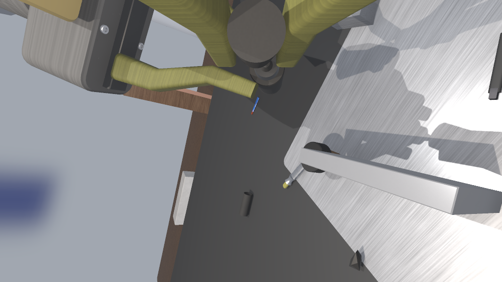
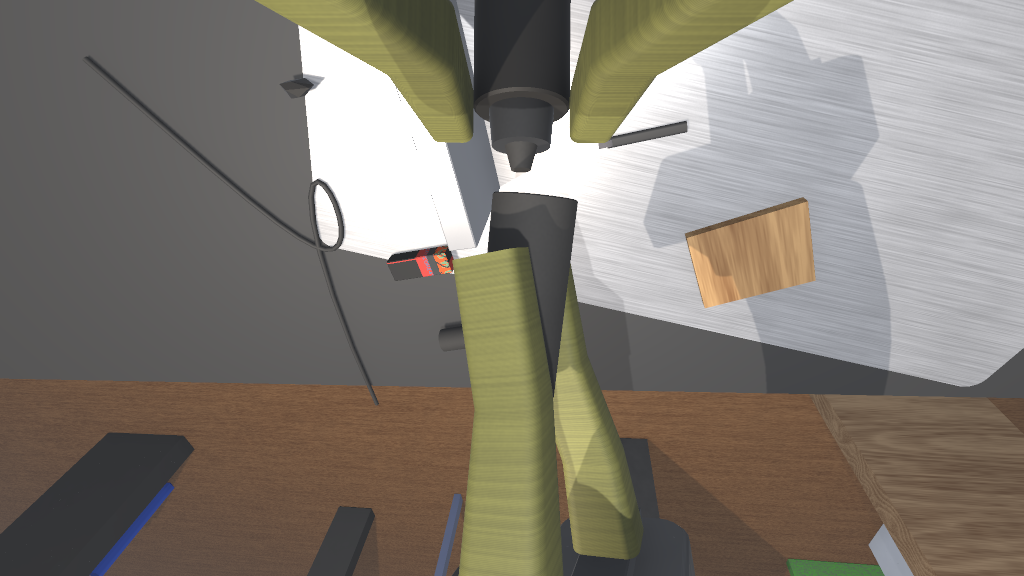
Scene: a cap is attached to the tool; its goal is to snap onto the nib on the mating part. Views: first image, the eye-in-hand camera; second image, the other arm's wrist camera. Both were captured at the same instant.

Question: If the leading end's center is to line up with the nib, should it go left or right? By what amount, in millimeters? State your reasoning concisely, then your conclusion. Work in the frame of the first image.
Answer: Leading end at [256, 49], nib at [265, 63]
Gap along the axis ≈ 7.6 mm
Pushed straight on, it lands at [257, 53]
Its miss has a component of 8.4 px left
Scale that way ≈ 1.76 px/mm
Offset = 8.4 / 1.76 = 4.8 mm
Answer: right, 4.8 mm
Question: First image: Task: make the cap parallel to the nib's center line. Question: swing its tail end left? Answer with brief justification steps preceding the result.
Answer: Leading end at [256, 49]
30 mm back along its center line: [256, 39]
If it were straight, that would be at [249, 28]
The difference has a component of 7.1 px right
At about 2.52 px/mm, that's 7.1 / 2.52 = 2.8 mm
Its tail end leans asin(2.8 / 30) = 5° that way, so its leading end points left
Answer: yes
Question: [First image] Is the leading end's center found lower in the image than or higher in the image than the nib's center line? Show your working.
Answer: Leading end at [256, 49], nib at [265, 63]
Gap along the axis ≈ 7.6 mm
Pushed straight on, it lands at [257, 53]
Its miss has a component of 10.2 px up in the image
Scale that way ≈ 1.84 px/mm
Offset = 10.2 / 1.84 = 5.5 mm
Answer: higher
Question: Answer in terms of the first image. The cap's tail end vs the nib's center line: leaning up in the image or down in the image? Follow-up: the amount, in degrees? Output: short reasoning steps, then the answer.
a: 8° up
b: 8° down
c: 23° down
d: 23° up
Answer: Leading end at [256, 49]
30 mm back along its center line: [256, 39]
If it were straight, that would be at [249, 28]
The difference has a component of 11.4 px down in the image
At about 2.69 px/mm, that's 11.4 / 2.69 = 4.2 mm
Its tail end leans asin(4.2 / 30) = 8° that way, so its leading end points up in the image
Answer: b
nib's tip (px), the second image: [520, 170]
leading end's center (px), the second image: [535, 196]
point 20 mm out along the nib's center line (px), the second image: [520, 253]
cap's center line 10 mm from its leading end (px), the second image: [530, 241]
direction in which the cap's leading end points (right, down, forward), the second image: [0.10, -0.98, -0.15]
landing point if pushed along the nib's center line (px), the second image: [535, 162]
